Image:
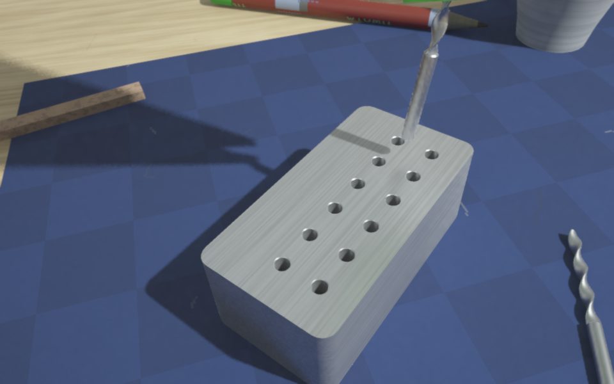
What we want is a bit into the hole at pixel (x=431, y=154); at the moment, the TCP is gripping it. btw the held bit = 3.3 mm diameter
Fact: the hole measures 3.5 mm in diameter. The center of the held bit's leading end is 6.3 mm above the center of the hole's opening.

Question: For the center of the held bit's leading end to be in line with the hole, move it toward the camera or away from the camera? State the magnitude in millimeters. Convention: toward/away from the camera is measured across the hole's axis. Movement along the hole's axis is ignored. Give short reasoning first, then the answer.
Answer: Bottom at (407, 137), hole at (431, 154)
Gap along the axis ≈ 6.3 mm
Pushed straight in, it lands at (404, 156)
Its miss has a component of 5.7 px toward the camera
Scale that way ≈ 2.52 px/mm
Offset = 5.7 / 2.52 = 2.3 mm
Answer: Away, 2.3 mm
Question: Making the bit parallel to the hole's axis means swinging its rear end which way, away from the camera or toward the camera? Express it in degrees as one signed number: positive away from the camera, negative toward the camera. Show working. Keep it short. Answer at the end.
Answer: Bottom at (407, 137)
30 mm back along its center line: (439, 23)
If it were straight, that would be at (421, 23)
The difference has a component of 3.3 px away from the camera
At about 2.28 px/mm, that's 3.3 / 2.28 = 1.4 mm
Its rear end leans asin(1.4 / 30) = 3° that way, so its bottom points toward the camera
Answer: -3
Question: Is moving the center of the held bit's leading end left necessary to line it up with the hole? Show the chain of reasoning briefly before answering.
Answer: Bottom at (407, 137), hole at (431, 154)
Gap along the axis ≈ 6.3 mm
Pushed straight in, it lands at (404, 156)
Its miss has a component of 25.9 px left
Scale that way ≈ 3.95 px/mm
Offset = 25.9 / 3.95 = 6.6 mm
Answer: No
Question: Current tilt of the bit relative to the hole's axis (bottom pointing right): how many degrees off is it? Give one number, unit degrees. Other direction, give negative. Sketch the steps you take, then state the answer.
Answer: Bottom at (407, 137)
30 mm back along its center line: (439, 23)
If it were straight, that would be at (421, 23)
The difference has a component of 17.5 px right
At about 4.95 px/mm, that's 17.5 / 4.95 = 3.5 mm
Its rear end leans asin(3.5 / 30) = 7° that way, so its bottom points left
Answer: -7
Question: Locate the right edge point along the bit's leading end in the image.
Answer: (413, 139)
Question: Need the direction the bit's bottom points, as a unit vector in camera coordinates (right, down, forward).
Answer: [-0.08, 0.71, 0.70]
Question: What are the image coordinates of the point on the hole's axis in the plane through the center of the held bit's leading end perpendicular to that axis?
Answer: (434, 135)
